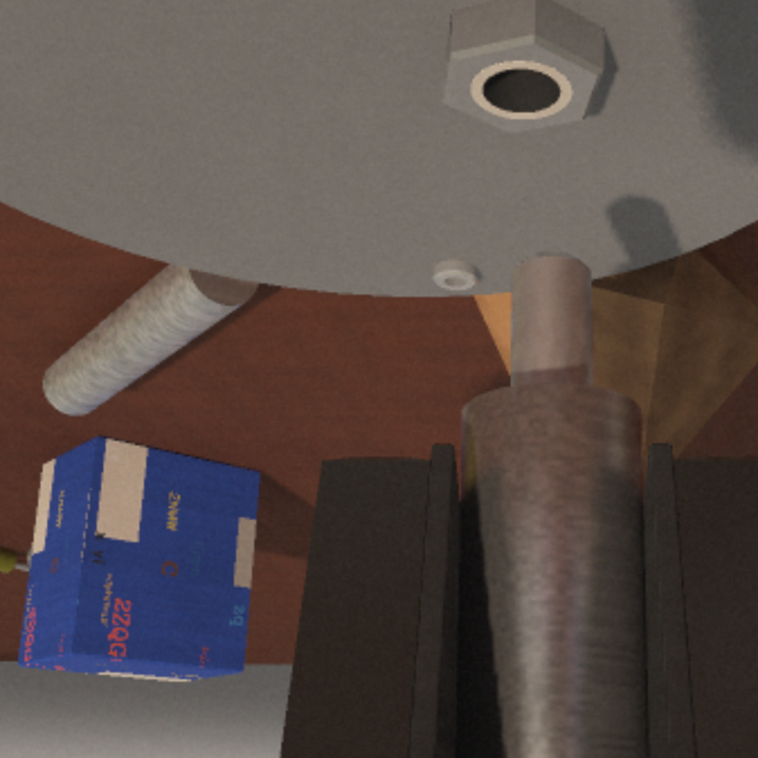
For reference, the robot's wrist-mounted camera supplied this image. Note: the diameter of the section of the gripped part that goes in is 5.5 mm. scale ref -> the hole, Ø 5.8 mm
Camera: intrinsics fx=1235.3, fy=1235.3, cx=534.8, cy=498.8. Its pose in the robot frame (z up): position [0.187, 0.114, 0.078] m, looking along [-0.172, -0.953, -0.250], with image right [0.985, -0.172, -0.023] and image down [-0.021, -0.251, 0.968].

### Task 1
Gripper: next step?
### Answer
Shift the gripped part 2.4 mm to the left and 1.9 mm further from the camera. Then push it straight in.
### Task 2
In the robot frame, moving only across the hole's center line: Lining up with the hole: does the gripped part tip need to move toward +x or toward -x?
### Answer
-x
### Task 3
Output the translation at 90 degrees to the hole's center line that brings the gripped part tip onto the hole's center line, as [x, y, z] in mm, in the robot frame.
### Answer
[-2.8, -1.5, 0.0]
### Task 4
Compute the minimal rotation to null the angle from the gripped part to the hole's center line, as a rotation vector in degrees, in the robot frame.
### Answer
[1, -1, 0]
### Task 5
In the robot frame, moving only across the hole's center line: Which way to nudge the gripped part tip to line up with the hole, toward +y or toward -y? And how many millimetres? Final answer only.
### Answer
-y, 1.5 mm
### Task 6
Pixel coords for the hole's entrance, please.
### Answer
[521, 91]
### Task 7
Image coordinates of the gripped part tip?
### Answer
[551, 263]
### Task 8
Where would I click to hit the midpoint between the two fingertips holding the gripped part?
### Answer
[551, 533]
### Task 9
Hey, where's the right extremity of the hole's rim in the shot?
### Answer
[560, 92]
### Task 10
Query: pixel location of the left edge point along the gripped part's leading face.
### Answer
[523, 263]
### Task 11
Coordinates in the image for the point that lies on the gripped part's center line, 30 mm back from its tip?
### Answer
[552, 703]
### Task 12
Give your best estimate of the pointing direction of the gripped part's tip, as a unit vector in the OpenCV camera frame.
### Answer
[0.00, -0.96, 0.27]
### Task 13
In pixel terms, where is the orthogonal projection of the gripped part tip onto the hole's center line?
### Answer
[516, 274]
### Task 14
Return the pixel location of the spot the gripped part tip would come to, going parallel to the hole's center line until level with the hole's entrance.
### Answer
[555, 76]
